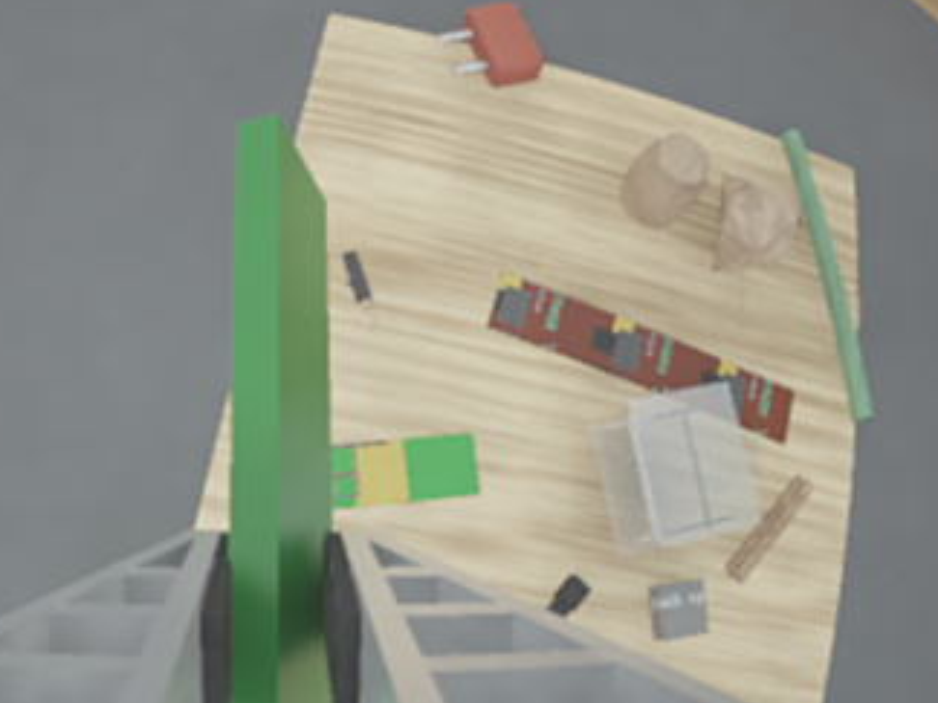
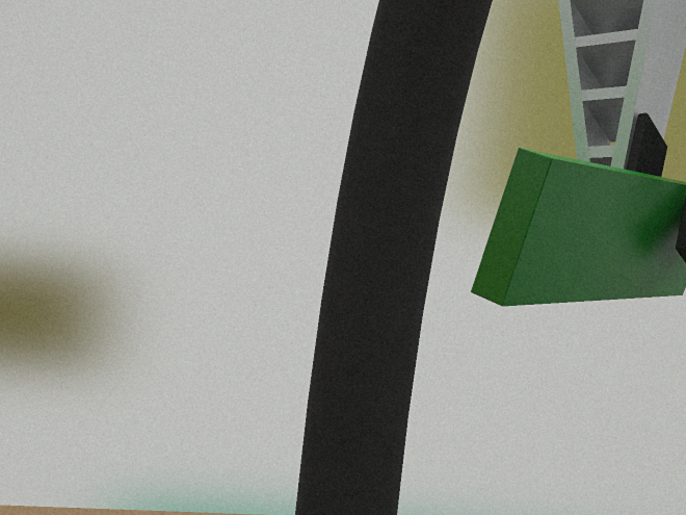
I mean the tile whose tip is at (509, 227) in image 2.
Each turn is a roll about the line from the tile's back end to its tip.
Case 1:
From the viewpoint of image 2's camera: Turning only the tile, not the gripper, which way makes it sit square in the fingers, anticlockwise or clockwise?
Anticlockwise
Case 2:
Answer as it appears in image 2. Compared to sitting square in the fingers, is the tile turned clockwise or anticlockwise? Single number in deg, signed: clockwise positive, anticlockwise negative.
19
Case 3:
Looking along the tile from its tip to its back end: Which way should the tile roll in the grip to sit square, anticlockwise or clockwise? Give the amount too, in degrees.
Anticlockwise, 19 degrees
